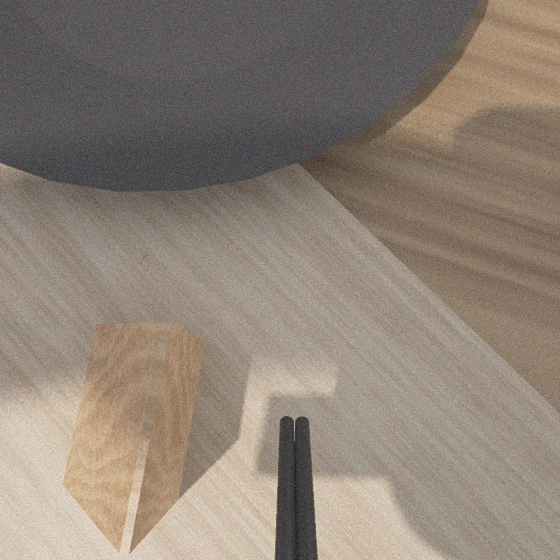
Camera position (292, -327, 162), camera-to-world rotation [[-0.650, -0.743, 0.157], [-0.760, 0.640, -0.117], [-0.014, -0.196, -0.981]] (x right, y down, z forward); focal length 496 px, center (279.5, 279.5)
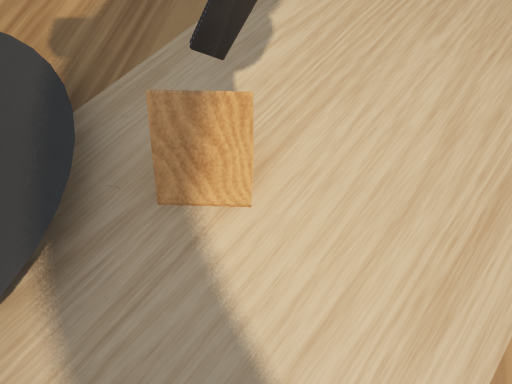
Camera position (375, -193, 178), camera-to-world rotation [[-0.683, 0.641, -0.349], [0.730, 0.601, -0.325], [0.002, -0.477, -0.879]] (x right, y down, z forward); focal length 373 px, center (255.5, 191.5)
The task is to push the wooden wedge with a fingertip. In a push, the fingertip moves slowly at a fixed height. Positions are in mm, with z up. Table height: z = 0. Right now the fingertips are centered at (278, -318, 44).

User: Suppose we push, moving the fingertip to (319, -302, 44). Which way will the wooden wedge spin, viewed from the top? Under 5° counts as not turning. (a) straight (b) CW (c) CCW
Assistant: c

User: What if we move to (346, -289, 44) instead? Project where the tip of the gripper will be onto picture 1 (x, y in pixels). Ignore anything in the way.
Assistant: (23, 309)

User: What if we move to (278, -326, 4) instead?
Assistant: (313, 413)

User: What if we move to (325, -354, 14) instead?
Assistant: (280, 237)

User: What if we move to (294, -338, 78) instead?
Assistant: (330, 326)

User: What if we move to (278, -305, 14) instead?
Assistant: (257, 467)
